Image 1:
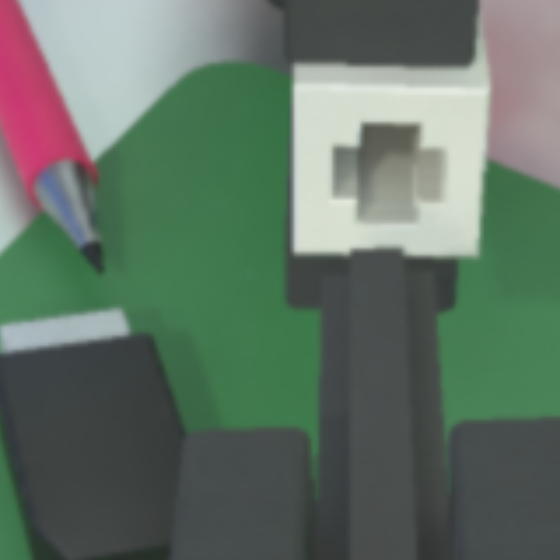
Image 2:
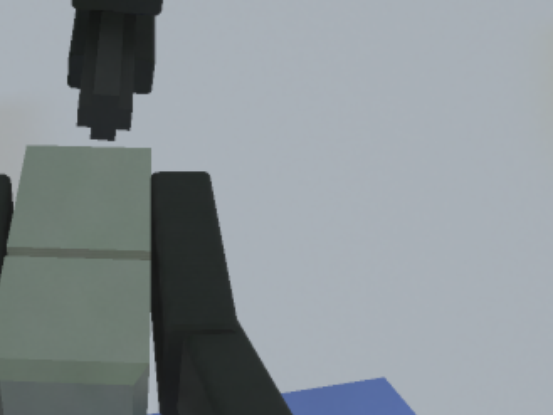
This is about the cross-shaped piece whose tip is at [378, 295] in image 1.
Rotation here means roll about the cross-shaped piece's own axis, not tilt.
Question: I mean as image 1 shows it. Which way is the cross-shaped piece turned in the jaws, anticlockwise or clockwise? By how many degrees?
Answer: 0°
